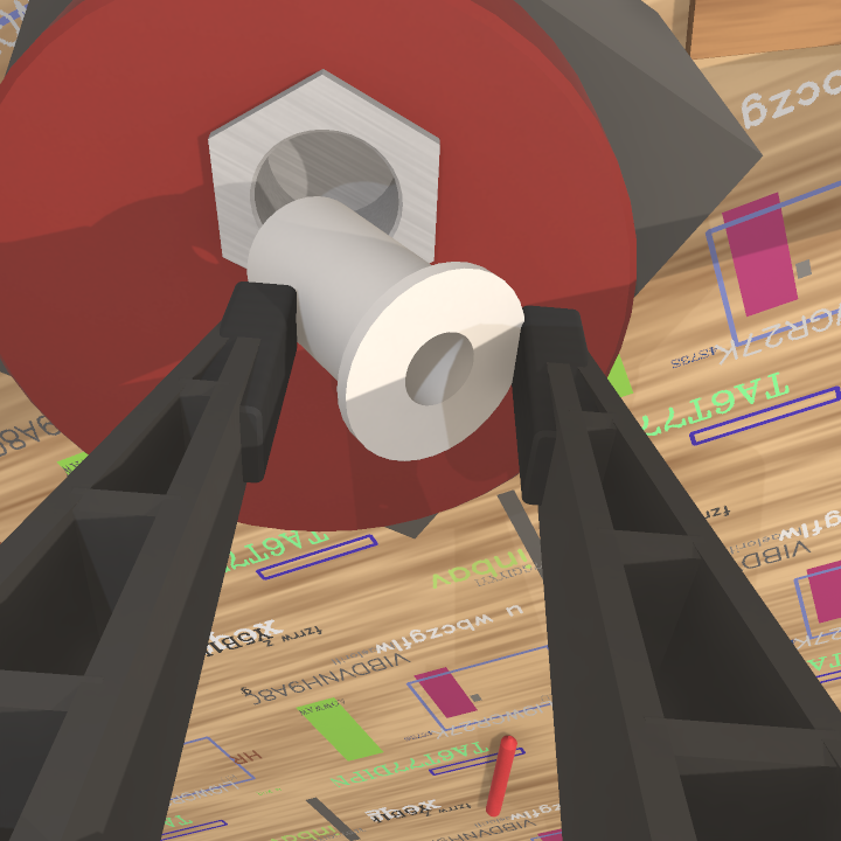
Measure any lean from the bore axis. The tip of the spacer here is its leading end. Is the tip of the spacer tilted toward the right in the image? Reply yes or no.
no

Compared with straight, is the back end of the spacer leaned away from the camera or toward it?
Toward the camera

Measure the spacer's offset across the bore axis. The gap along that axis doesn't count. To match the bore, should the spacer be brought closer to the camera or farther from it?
Closer

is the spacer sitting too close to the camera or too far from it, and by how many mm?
too far from the camera, 3 mm

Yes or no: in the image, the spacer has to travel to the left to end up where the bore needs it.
No

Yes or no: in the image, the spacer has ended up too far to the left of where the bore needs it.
Yes

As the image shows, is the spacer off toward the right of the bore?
No
